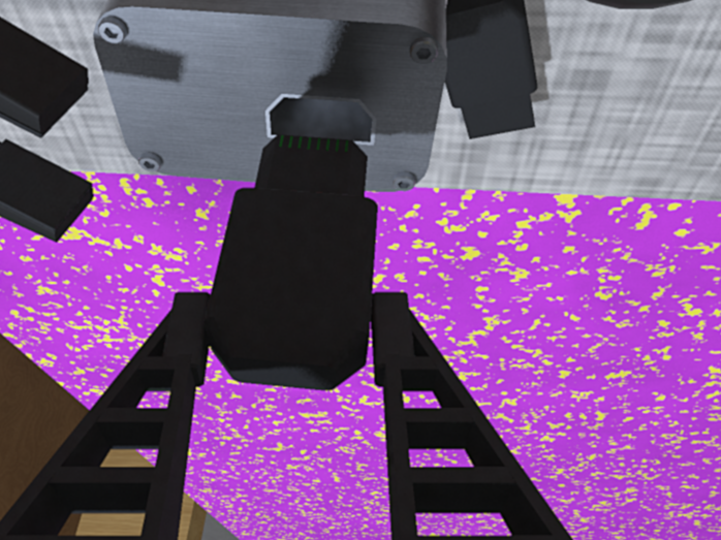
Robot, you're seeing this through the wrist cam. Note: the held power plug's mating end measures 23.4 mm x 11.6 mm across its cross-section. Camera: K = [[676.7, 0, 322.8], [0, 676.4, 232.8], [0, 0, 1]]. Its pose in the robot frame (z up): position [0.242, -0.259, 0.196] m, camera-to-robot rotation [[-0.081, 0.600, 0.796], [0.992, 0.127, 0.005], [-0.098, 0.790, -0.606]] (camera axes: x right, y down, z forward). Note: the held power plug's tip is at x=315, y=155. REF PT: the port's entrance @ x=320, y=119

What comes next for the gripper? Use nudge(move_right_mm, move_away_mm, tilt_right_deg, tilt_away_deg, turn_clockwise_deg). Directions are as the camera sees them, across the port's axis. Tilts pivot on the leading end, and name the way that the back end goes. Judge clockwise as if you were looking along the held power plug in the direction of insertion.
nudge(0.1, 0.3, 0, 0, 0)

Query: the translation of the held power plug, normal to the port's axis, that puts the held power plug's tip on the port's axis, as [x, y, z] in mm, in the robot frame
[0.3, 0.0, 0.0]

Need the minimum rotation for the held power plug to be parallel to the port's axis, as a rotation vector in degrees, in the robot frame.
[0, 0, 0]

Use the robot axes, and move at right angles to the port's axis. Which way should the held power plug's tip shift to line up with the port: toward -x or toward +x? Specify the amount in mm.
+x, 0.3 mm

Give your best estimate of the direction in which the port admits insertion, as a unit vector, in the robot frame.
[0.00, 0.00, -1.00]

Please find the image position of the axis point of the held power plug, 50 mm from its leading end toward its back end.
x=285, y=357

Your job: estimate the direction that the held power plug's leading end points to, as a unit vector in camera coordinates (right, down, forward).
[0.10, -0.79, 0.61]

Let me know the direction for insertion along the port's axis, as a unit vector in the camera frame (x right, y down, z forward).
[0.10, -0.79, 0.61]

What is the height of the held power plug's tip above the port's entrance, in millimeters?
11.9 mm

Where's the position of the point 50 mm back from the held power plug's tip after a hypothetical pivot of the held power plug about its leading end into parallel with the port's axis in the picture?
x=285, y=357

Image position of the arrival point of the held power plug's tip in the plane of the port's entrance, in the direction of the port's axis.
x=320, y=118

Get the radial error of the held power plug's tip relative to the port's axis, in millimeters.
0.3 mm
